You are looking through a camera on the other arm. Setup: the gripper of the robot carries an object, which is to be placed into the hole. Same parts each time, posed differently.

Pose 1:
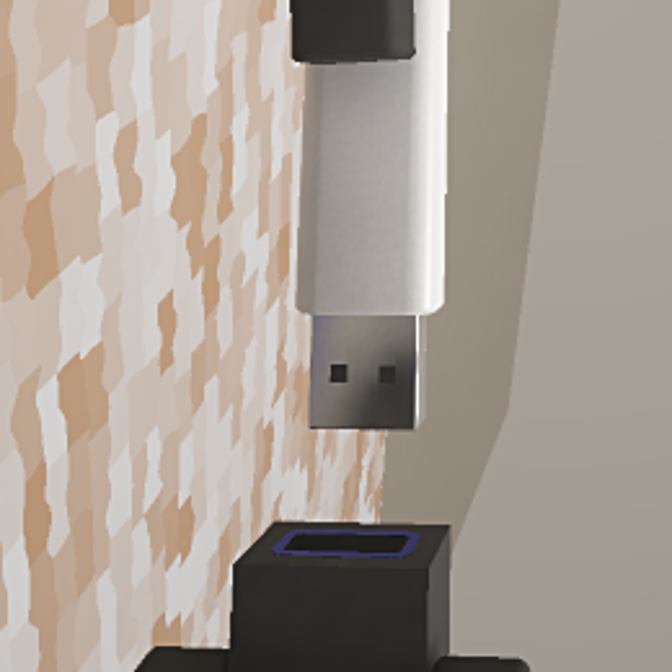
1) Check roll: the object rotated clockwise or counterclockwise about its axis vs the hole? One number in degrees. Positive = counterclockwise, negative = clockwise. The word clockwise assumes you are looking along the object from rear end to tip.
0.0
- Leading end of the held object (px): (366, 424)

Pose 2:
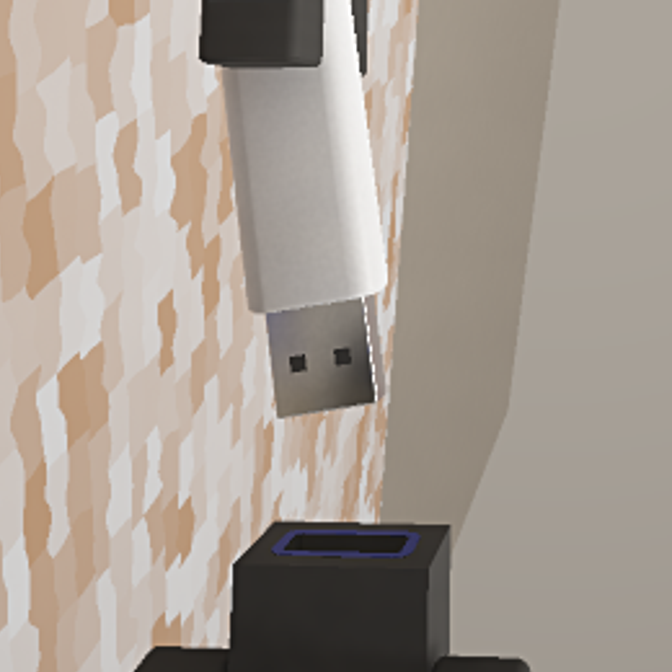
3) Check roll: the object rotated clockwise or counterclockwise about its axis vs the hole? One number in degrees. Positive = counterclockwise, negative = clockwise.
-1.1
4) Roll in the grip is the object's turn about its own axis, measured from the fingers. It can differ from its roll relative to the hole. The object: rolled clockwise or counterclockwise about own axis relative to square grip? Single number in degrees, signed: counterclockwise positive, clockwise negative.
-0.3
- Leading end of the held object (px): (332, 406)

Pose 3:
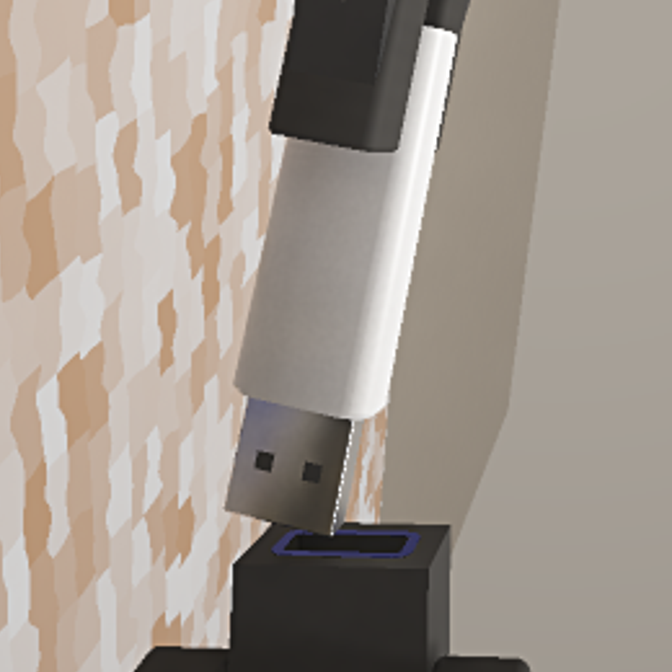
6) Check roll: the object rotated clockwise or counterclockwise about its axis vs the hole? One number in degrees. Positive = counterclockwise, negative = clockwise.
-2.4
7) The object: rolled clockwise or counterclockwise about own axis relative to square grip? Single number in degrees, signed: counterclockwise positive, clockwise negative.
0.0
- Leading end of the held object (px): (284, 517)

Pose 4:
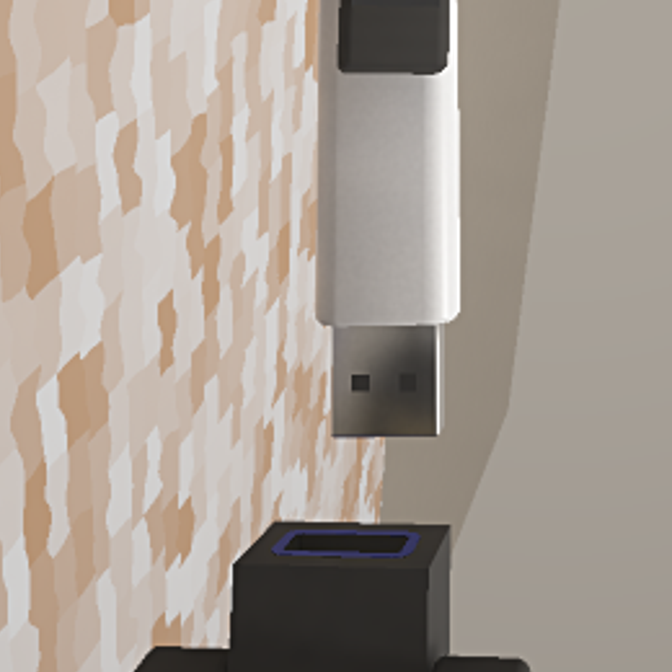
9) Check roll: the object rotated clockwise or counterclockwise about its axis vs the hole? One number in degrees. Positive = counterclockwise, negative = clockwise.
0.5
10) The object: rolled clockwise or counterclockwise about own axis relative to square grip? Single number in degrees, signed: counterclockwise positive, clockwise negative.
-14.9
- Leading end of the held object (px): (388, 432)

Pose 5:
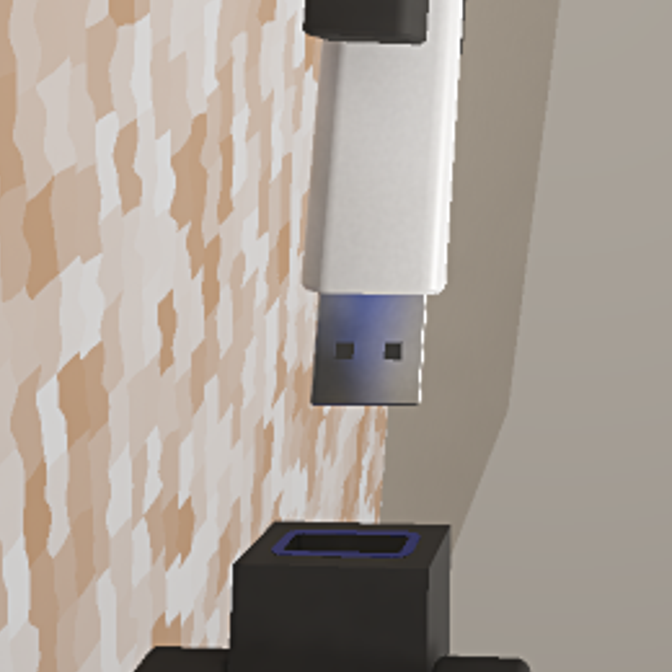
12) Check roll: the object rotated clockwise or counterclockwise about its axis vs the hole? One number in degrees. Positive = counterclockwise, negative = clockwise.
15.4
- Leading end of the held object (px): (364, 400)

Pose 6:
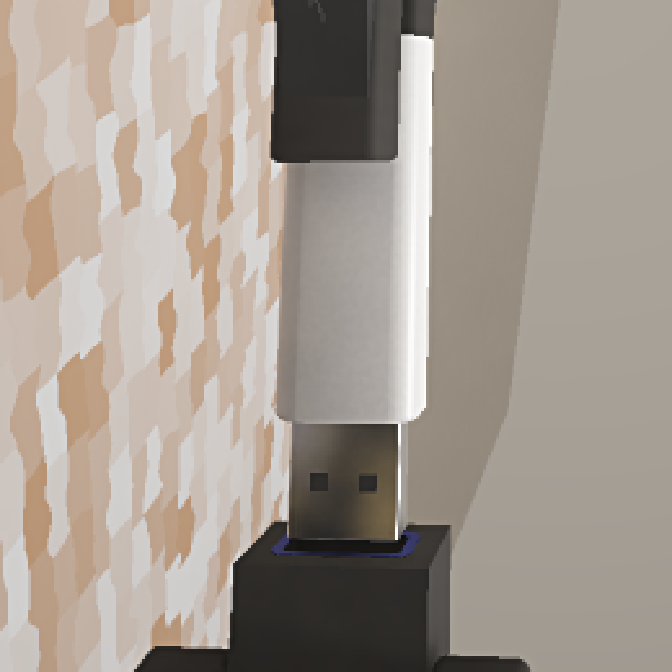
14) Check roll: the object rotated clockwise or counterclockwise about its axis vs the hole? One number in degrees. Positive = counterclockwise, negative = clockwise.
0.0
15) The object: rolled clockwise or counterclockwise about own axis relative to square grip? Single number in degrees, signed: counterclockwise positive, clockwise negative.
0.0
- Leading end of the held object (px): (347, 533)

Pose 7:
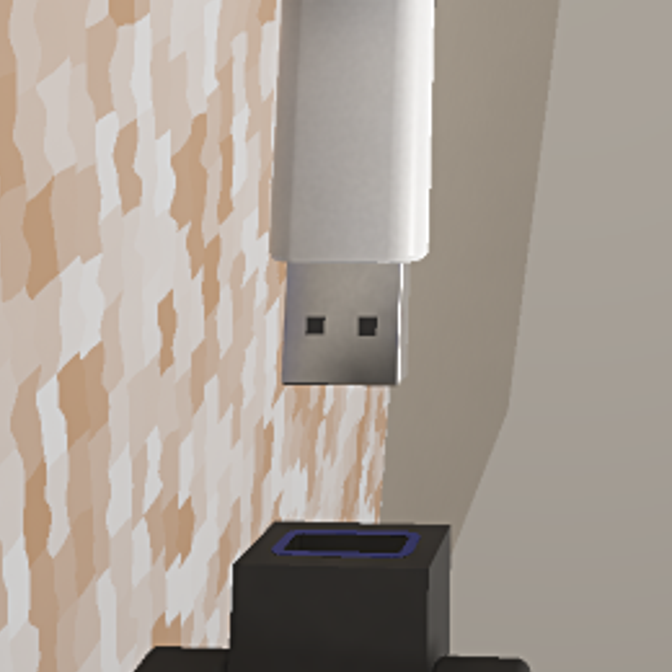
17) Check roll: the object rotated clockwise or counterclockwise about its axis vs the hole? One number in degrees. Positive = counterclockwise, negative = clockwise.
1.5
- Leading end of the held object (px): (344, 381)

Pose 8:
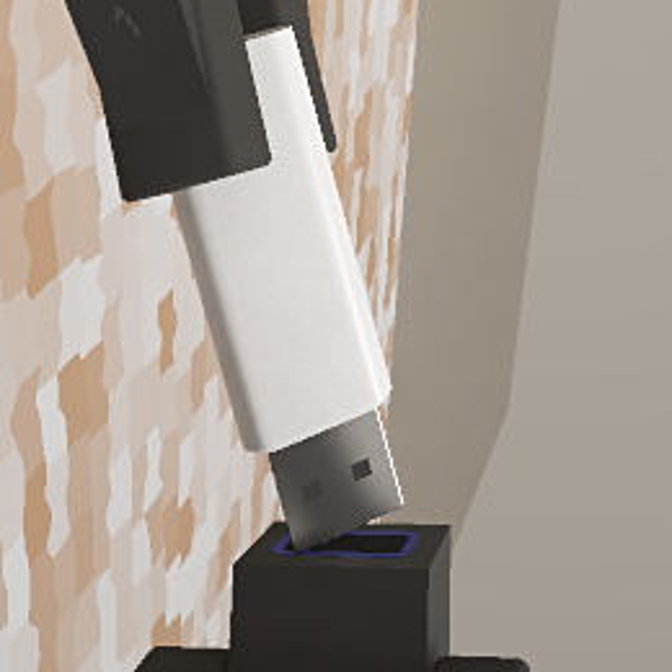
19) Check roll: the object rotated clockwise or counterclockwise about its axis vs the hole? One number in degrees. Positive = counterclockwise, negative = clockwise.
23.6
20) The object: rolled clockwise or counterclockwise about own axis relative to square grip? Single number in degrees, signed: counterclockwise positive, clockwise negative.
22.2
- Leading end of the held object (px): (347, 521)
